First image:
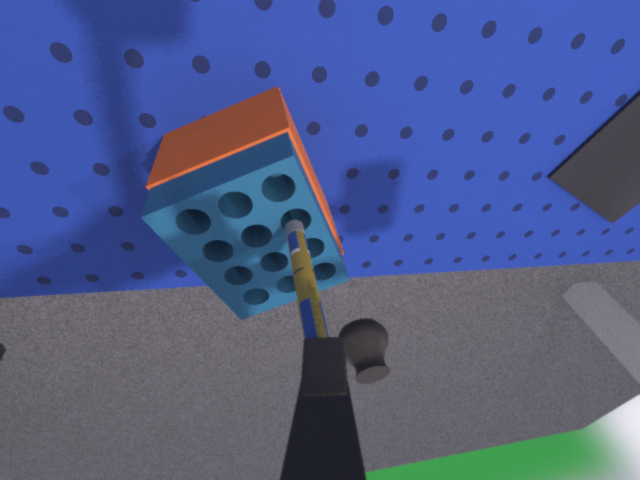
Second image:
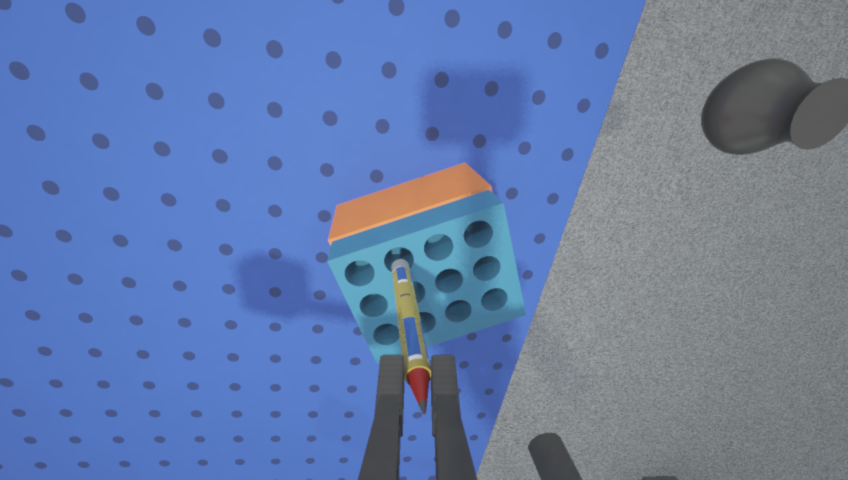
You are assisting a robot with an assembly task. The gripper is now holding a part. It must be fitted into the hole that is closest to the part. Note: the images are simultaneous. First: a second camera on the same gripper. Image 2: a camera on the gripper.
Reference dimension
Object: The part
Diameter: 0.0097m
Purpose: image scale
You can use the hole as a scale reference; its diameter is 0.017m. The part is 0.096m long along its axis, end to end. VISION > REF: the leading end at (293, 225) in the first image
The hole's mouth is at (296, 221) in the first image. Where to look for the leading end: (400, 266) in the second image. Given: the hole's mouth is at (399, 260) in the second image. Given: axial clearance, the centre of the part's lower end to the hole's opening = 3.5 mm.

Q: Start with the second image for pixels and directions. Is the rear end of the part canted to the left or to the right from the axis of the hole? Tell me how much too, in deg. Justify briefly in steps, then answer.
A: Leading end at (400, 266)
50 mm back along its center line: (409, 321)
If it were straight, that would be at (409, 322)
The difference has a component of 0.1 px to the right
At about 2.33 px/mm, that's 0.1 / 2.33 = 0.0 mm
Its rear end leans asin(0.0 / 50) = 0° that way
Answer: 0°
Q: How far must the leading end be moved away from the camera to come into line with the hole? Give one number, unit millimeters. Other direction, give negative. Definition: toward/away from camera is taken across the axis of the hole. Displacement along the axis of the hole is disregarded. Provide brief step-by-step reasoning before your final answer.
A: The second image: leading end at (400, 266), hole at (399, 260)
The first image: leading end at (293, 225), hole at (296, 221)
Let g be the gap along the axis, d the offset away from the second image's camera, and s the offset to the right in the second image
s ≈ 0.1 mm
In the second image it looks 3.1 mm out along the axis: 0.48 g + 0.88 d = 3.1
In the first image it looks 2.4 mm out along the axis: 0.64 g + 0.04 d + 0.77 s = 2.4
Solving: g = 3.5 mm, d = 1.6 mm
Answer: -1.6
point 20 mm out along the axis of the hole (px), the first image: (301, 245)
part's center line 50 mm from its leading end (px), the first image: (308, 299)
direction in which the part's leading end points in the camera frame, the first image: [-0.20, -0.66, 0.72]
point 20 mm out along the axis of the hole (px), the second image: (402, 278)
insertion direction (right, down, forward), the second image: [-0.12, -0.42, 0.90]
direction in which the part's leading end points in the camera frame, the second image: [-0.12, -0.42, 0.90]
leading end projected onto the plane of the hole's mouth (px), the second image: (399, 263)
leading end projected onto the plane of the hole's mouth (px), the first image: (293, 221)
